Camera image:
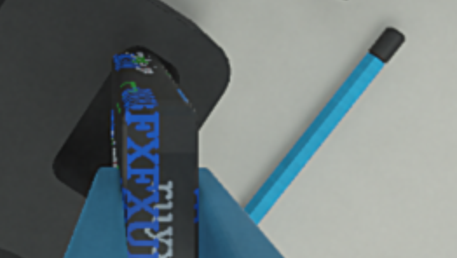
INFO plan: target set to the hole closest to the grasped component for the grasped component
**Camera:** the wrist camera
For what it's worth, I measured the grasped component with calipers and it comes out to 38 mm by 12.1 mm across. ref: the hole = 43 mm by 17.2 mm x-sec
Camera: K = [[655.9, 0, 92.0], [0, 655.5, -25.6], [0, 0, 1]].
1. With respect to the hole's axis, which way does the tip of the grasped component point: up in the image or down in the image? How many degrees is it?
1 deg down
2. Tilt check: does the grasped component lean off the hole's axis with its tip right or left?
Left
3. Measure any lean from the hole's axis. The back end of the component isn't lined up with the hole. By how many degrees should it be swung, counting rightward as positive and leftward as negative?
-3°
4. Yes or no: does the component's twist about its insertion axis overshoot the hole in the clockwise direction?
No
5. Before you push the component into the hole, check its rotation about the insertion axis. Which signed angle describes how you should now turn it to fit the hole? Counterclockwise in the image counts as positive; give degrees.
-33°
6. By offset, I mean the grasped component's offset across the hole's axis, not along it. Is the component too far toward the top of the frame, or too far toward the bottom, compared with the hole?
Too far toward the top
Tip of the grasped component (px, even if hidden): (135, 127)
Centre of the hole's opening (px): (115, 123)
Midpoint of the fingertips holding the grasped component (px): (152, 193)
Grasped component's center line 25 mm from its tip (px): (142, 155)
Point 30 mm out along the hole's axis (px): (114, 157)
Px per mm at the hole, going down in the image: 3.7
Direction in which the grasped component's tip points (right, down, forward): [0.00, -0.01, 1.00]
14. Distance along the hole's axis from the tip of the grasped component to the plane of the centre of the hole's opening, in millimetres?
Hard to tell when looking along the axis: probably 1 to 20 mm. A look from the side would help.
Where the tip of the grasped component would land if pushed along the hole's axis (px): (134, 119)
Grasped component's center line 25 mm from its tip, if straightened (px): (137, 157)
